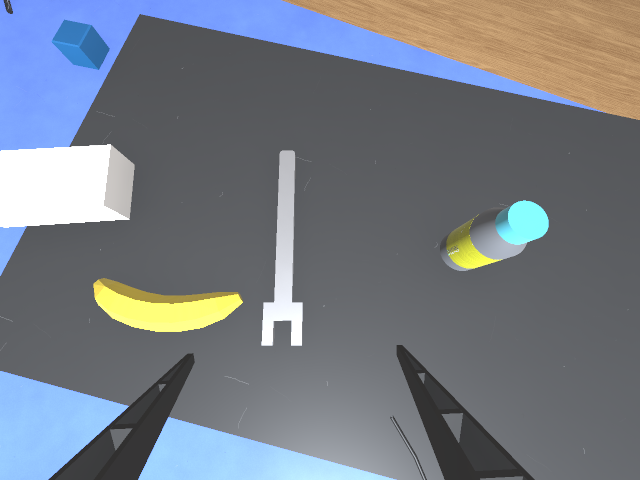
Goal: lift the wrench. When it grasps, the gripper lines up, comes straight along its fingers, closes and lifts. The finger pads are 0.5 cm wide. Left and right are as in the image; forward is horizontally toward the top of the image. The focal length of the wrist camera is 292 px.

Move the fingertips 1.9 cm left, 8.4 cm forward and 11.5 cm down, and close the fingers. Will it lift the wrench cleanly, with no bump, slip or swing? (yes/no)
yes

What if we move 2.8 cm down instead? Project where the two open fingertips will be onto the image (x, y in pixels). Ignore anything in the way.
[212, 351] and [384, 344]

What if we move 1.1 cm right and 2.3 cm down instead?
[228, 352] and [404, 345]

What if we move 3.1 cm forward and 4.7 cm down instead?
[225, 301] and [375, 295]

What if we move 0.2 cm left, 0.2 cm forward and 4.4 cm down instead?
[217, 346] and [375, 340]

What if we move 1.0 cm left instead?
[173, 357] and [376, 349]

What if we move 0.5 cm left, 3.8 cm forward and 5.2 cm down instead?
[220, 292] and [366, 287]

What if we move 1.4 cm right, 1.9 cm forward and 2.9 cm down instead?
[238, 319] and [404, 313]

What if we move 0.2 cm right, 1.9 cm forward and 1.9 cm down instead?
[213, 319] and [388, 313]
